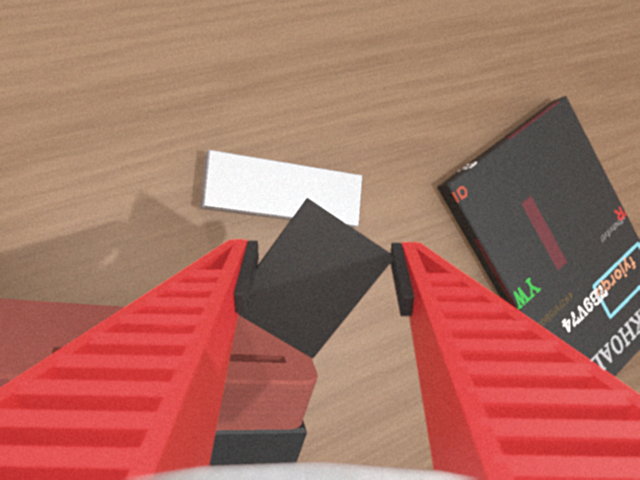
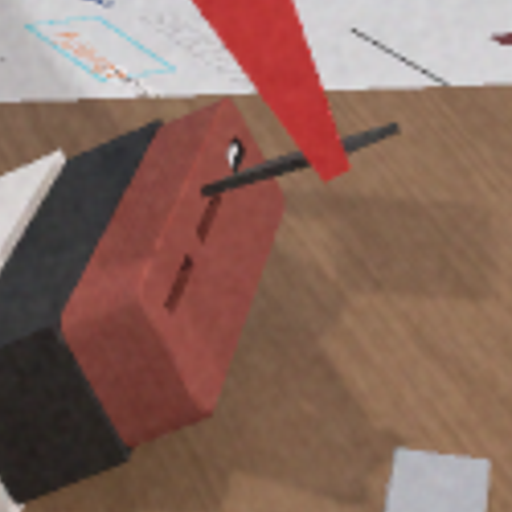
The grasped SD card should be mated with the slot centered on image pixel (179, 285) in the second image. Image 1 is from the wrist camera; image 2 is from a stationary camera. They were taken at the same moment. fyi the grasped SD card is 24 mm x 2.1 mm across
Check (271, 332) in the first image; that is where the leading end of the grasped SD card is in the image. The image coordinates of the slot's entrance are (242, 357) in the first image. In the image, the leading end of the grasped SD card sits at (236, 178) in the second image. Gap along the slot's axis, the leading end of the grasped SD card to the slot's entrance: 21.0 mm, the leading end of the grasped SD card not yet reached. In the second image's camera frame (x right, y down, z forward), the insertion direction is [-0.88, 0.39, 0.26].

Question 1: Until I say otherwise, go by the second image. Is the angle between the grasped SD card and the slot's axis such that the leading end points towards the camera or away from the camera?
away
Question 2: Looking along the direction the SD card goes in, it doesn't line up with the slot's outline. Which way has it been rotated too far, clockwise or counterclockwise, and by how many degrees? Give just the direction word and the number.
clockwise 16
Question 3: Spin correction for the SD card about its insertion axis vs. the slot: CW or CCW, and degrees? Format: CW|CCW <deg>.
CCW 16
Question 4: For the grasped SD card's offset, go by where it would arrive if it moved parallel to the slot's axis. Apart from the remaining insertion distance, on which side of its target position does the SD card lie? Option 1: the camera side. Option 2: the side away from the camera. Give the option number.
1
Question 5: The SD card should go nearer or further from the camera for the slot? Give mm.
Further, 5 mm.
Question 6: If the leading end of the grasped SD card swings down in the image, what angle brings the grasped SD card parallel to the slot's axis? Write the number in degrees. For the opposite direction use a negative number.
+6
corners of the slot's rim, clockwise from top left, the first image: (196, 352), (284, 355), (286, 363), (197, 360)
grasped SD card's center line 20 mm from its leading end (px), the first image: (320, 268)
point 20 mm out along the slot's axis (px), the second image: (268, 247)
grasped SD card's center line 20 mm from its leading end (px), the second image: (316, 154)
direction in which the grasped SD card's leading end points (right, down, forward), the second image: [-0.78, 0.26, 0.57]
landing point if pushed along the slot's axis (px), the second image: (142, 218)
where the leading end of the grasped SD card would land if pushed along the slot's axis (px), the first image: (252, 398)
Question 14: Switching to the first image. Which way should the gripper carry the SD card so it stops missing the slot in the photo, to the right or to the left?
It should carry it to the left.
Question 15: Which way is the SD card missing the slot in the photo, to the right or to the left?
It's missing it to the right.
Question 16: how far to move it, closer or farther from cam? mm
farther, 15 mm
